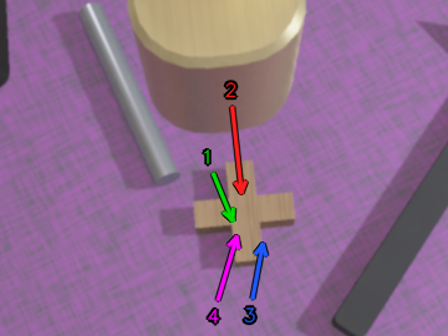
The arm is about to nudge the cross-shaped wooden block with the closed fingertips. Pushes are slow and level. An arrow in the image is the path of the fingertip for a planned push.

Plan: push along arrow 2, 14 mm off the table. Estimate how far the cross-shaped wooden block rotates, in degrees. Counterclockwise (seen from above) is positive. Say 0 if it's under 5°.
0
